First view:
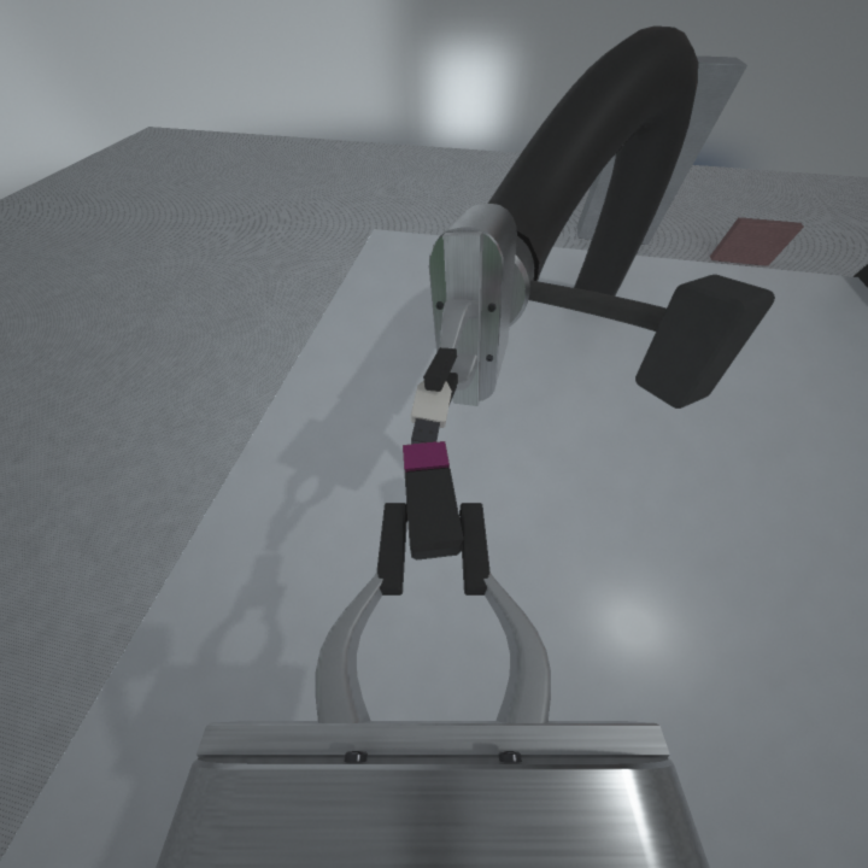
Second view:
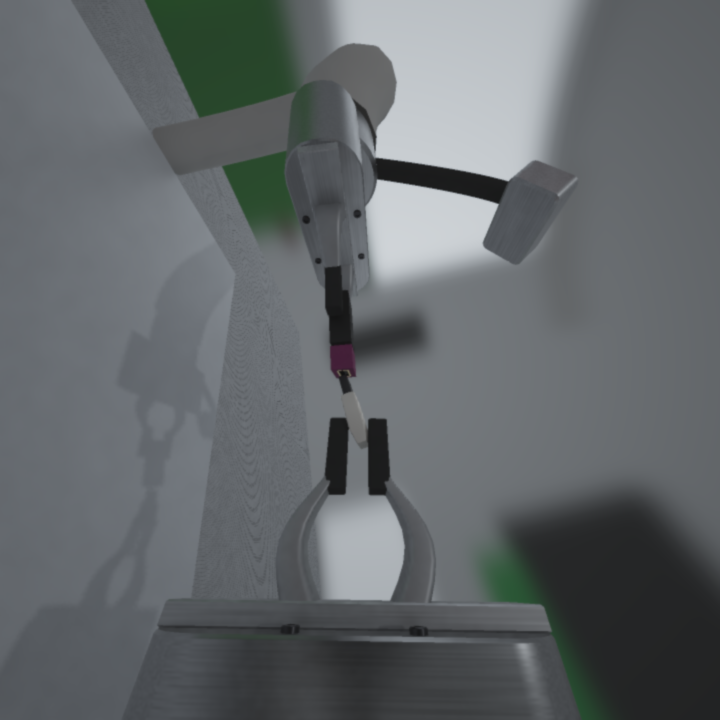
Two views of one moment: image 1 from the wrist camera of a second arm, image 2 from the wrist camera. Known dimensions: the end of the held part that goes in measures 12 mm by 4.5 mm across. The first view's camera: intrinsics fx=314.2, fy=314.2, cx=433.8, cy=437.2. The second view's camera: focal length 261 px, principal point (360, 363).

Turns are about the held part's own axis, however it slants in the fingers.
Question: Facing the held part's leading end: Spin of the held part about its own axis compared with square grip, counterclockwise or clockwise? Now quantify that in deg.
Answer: Clockwise, 11°
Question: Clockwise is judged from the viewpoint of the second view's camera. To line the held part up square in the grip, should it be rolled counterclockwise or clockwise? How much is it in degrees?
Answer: Clockwise, 11°
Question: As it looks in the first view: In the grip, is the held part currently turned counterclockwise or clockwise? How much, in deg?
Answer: Clockwise, 11°
